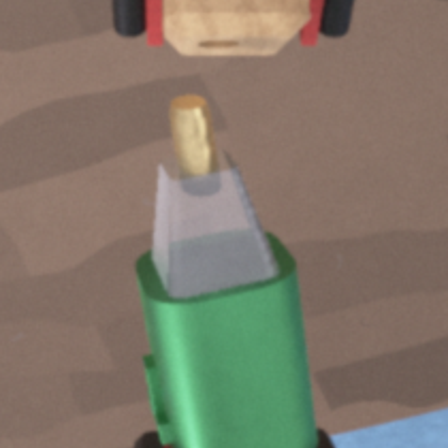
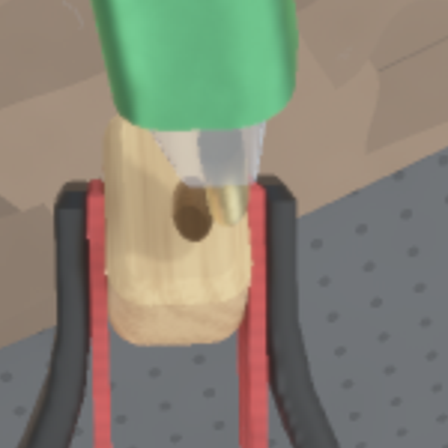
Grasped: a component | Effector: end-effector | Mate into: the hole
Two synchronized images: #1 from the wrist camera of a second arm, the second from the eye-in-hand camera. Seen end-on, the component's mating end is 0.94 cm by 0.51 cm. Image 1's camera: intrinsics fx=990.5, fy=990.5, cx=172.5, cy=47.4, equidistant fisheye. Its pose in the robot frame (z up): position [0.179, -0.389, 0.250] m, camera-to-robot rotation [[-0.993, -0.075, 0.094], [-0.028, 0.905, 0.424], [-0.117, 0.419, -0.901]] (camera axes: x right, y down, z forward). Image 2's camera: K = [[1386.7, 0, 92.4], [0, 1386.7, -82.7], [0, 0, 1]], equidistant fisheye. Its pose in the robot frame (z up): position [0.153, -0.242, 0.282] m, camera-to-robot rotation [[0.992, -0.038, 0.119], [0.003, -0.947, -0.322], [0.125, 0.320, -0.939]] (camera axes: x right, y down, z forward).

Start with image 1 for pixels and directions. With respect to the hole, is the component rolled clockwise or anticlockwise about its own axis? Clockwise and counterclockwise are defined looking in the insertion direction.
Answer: clockwise

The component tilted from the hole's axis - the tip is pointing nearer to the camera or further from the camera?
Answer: nearer

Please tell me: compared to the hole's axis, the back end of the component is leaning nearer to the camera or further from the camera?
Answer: further

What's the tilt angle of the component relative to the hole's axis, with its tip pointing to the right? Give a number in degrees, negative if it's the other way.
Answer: -8

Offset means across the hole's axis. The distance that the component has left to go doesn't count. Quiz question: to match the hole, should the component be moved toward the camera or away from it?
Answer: Away from it

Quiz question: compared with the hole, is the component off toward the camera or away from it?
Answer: Toward it

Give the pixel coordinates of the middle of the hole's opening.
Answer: (218, 44)

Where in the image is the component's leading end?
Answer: (188, 102)

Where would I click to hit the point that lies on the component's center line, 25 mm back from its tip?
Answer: (215, 279)

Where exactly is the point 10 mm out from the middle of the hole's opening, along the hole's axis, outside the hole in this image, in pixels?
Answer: (218, 119)

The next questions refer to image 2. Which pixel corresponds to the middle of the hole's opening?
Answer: (192, 208)

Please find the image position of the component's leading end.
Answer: (230, 203)

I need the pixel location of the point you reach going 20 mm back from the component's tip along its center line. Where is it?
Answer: (210, 81)

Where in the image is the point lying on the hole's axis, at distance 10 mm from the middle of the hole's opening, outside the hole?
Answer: (196, 170)

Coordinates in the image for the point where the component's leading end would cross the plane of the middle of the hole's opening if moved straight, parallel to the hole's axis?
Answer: (226, 232)

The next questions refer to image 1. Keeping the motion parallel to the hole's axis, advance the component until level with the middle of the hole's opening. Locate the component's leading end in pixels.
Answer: (187, 41)

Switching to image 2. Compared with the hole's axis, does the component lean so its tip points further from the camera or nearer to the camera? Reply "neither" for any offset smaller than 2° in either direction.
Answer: nearer

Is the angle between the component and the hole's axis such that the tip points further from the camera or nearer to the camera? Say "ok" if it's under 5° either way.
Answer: nearer
